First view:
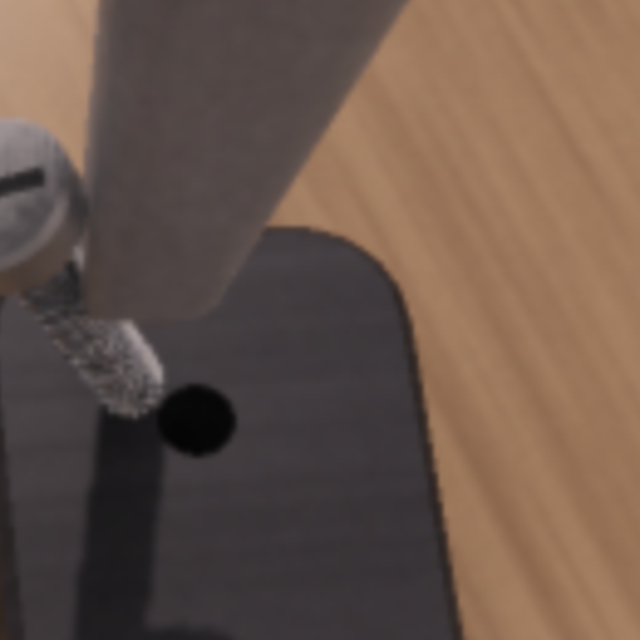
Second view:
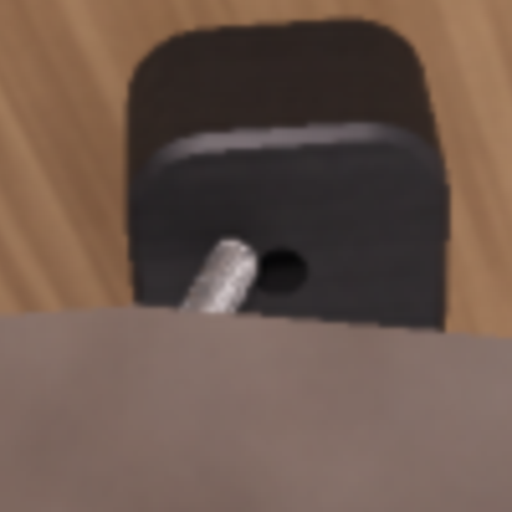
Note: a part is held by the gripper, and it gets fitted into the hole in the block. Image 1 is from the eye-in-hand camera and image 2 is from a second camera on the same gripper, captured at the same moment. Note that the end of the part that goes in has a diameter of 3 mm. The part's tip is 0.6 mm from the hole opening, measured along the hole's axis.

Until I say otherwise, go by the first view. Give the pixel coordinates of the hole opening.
(196, 420)

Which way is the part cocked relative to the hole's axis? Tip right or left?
Right

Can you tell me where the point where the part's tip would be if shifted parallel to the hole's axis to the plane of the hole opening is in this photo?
(131, 393)

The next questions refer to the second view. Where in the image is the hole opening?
(280, 272)

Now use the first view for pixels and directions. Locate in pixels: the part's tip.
(132, 386)

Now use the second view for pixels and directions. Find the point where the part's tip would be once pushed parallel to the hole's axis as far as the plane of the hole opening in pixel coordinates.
(234, 254)

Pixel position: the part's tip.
(235, 260)

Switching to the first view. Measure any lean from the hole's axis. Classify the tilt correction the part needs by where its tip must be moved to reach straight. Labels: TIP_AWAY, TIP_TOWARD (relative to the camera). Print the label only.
TIP_TOWARD

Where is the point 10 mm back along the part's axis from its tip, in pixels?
(65, 293)

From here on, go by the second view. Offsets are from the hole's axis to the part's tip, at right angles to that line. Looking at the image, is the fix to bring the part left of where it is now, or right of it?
The fix is to bring it right.

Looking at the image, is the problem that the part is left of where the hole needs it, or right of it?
It's left of it.
